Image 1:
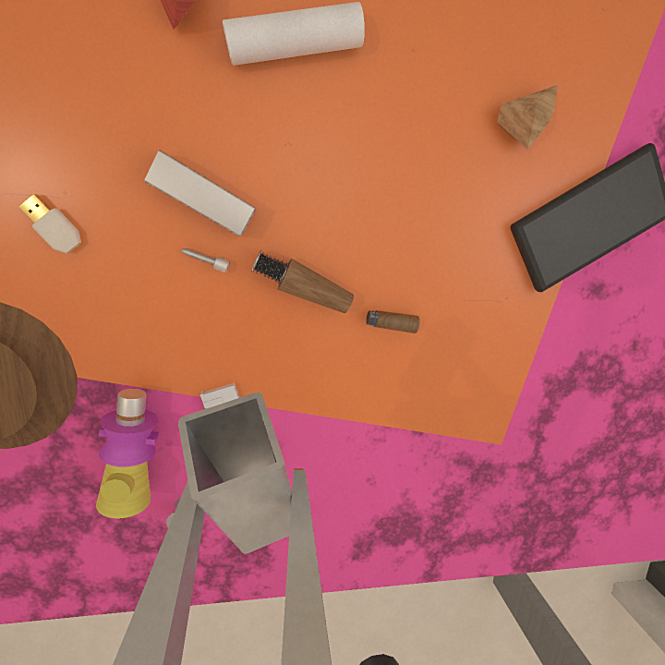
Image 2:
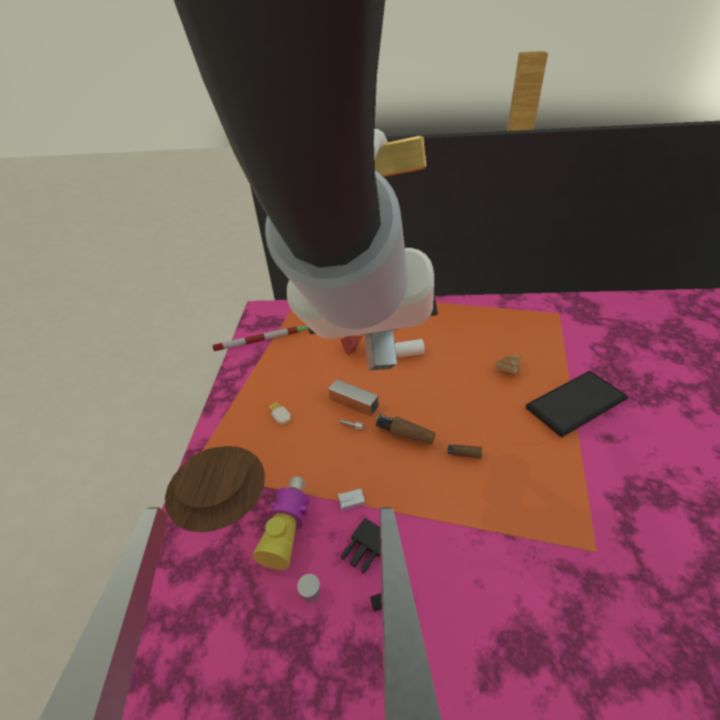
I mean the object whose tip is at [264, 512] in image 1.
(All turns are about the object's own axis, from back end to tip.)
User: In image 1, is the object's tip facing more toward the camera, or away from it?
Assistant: away
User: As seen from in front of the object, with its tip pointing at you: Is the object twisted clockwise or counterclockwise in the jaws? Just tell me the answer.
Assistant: clockwise
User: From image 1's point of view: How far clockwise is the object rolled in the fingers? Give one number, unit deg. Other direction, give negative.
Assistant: -21.7
